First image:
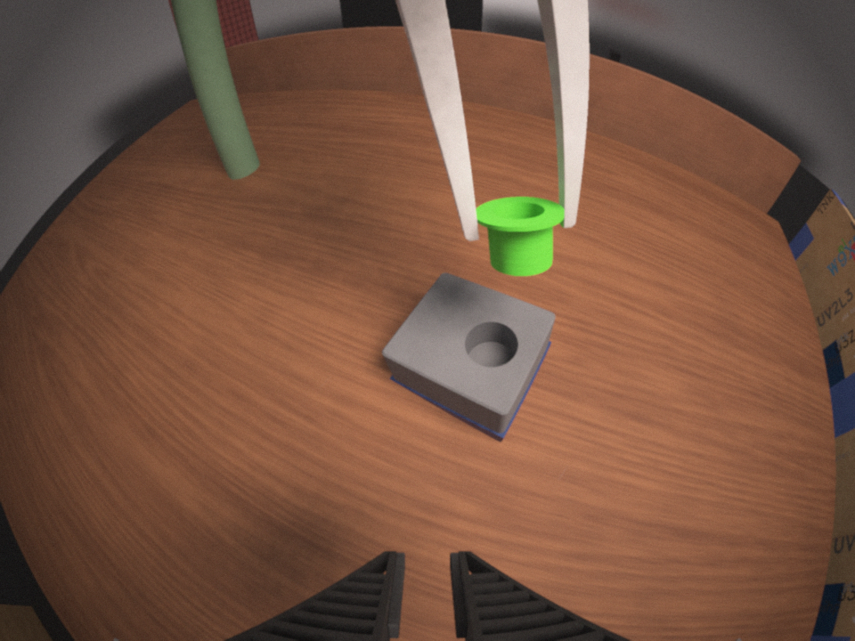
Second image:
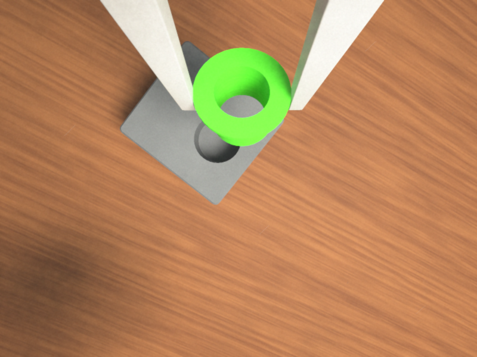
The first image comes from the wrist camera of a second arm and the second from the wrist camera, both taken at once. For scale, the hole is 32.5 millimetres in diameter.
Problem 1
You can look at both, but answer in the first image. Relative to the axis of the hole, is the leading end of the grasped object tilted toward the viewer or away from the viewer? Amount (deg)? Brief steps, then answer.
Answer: If it were straight, the grasped object would be seen about 46° from end-on
It's seen about 62° from end-on
Its back end leans 62 - 46 = 16° away from the viewer, so its leading end points toward the viewer
Final answer: toward, 16°
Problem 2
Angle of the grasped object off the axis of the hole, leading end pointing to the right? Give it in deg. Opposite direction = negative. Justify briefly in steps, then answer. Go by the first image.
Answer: Leading end at x=521, y=260
20 mm back along its center line: x=519, y=222
If it were straight, that would be at x=523, y=228
The difference has a component of 3.8 px to the left
At about 2.15 px/mm, that's 3.8 / 2.15 = 1.8 mm
Its back end leans asin(1.8 / 20) = 5° that way, so its leading end points to the right
Final answer: 5
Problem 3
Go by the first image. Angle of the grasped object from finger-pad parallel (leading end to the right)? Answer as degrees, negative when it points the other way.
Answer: 0
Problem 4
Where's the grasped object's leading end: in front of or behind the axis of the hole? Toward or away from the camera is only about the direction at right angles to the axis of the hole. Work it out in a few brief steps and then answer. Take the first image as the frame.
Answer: Leading end at x=521, y=260, hole at x=491, y=343
Gap along the axis ≈ 57.7 mm
Pushed straight in, it lands at x=514, y=327
Its miss has a component of 18.1 px away from the viewer
Scale that way ≈ 1.36 px/mm
Offset = 18.1 / 1.36 = 13.3 mm
Final answer: behind
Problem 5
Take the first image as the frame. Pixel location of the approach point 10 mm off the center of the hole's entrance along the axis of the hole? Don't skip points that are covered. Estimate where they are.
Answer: x=491, y=334
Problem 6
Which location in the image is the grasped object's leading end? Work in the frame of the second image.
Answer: x=241, y=116
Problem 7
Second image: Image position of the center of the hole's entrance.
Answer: x=217, y=139
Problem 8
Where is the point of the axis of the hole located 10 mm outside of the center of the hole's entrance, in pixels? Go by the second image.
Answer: x=216, y=138
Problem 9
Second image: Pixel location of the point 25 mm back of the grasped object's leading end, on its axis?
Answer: x=241, y=93
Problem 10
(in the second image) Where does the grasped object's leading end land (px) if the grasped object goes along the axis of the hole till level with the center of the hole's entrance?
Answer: x=241, y=126
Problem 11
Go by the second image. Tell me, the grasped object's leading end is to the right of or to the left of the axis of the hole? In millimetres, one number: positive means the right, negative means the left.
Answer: 16.6
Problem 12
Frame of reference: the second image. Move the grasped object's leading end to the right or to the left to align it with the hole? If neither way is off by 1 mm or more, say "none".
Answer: left
